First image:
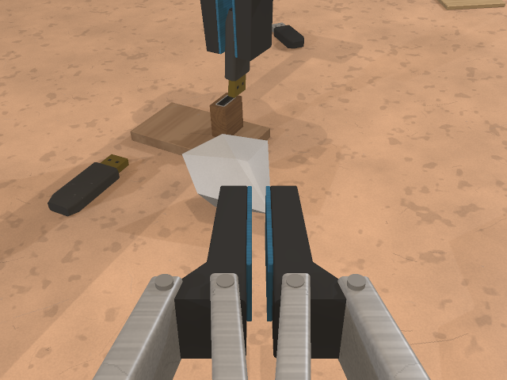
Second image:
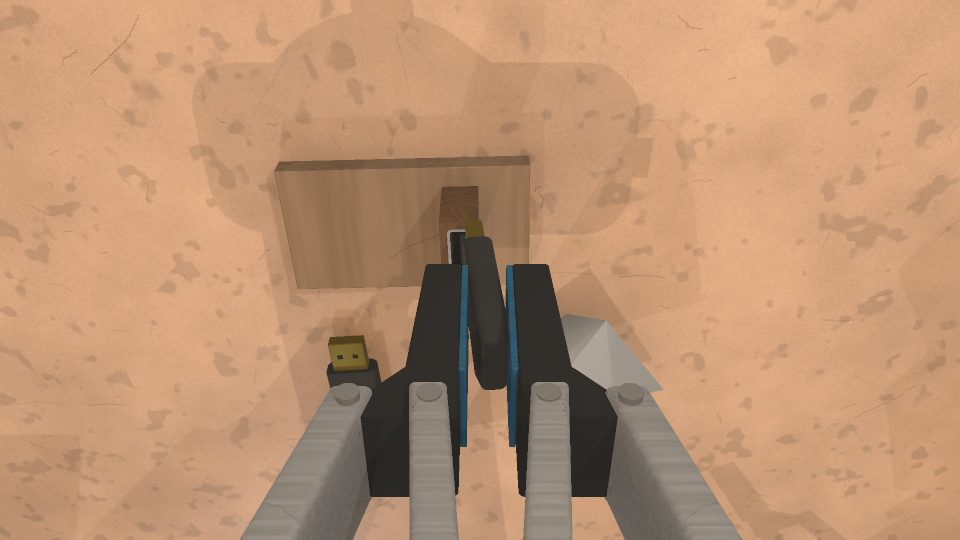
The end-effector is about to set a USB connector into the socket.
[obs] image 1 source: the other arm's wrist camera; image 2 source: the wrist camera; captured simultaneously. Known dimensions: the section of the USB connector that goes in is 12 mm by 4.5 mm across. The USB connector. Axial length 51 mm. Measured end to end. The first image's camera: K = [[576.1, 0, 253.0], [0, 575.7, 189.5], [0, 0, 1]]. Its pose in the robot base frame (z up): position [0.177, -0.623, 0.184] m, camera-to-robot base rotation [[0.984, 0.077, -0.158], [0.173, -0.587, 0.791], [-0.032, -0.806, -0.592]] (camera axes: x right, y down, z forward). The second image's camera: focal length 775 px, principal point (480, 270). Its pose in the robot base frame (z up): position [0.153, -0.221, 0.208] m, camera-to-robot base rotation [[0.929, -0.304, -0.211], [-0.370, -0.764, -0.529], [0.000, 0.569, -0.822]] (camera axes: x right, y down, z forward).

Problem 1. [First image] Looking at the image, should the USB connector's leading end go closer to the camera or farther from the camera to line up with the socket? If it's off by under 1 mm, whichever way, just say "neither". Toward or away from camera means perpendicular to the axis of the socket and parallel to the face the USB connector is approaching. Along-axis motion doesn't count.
closer

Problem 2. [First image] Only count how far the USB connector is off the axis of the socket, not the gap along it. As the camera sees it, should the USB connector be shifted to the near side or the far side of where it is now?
the near side

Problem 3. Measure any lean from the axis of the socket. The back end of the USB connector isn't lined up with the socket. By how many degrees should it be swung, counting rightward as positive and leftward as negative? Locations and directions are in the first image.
-4°

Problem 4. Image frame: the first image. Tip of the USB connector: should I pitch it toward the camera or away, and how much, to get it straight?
Toward, 3°

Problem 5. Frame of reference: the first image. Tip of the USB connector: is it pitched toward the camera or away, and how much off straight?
Away, 3°

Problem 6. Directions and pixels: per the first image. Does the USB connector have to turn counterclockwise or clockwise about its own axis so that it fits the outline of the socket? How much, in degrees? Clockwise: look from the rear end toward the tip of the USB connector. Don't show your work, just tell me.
counterclockwise, 2 degrees

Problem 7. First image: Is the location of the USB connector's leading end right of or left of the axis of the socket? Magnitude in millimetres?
right, 6.6 mm

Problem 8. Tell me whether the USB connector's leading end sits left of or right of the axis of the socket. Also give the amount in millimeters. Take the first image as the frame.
right, 6.6 mm
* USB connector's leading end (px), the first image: (236, 93)
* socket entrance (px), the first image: (225, 100)
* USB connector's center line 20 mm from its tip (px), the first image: (237, 61)
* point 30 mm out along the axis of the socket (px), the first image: (222, 51)
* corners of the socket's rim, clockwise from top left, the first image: (216, 104), (228, 95), (235, 97), (223, 106)
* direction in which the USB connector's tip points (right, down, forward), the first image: [-0.04, 0.77, 0.63]
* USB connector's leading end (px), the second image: (473, 239)
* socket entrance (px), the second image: (459, 250)
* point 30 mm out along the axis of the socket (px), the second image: (457, 317)
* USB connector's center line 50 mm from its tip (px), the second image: (493, 362)
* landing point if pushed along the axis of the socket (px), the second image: (473, 232)
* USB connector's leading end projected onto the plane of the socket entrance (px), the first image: (237, 97)

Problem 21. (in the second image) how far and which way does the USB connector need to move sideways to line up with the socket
3.7 mm left

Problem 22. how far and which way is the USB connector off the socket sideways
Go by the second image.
3.7 mm right
